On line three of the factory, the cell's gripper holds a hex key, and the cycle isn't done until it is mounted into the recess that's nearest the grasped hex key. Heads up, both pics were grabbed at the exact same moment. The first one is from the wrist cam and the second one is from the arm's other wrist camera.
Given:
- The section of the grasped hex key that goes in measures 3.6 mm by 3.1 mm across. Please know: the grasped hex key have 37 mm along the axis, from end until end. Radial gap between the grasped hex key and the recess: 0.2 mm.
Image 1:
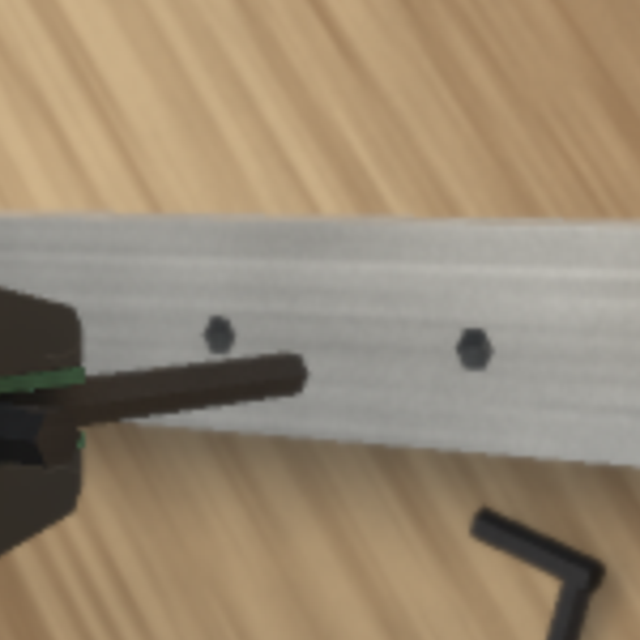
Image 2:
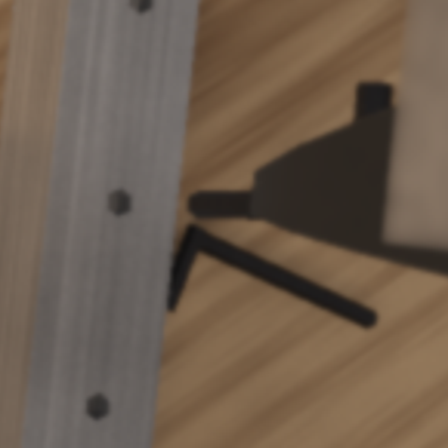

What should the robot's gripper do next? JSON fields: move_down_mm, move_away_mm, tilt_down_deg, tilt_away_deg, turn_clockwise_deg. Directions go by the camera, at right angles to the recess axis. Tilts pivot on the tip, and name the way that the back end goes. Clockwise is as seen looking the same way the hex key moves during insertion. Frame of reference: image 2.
{"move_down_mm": -0.2, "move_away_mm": 0.0, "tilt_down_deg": 0, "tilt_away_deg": 0, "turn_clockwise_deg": 0}
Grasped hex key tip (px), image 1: [293, 373]
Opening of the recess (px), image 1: [474, 349]
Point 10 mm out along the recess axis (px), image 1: [403, 359]
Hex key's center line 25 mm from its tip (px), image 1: [41, 406]
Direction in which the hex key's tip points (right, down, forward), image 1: [0.51, 0.00, 0.86]
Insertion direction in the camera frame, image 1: [0.51, 0.00, 0.86]
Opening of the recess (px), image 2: [119, 202]
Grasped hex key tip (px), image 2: [197, 204]
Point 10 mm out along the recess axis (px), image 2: [150, 202]
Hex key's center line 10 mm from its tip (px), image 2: [237, 204]
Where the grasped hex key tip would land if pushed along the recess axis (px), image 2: [119, 203]
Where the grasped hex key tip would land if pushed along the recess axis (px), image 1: [472, 349]
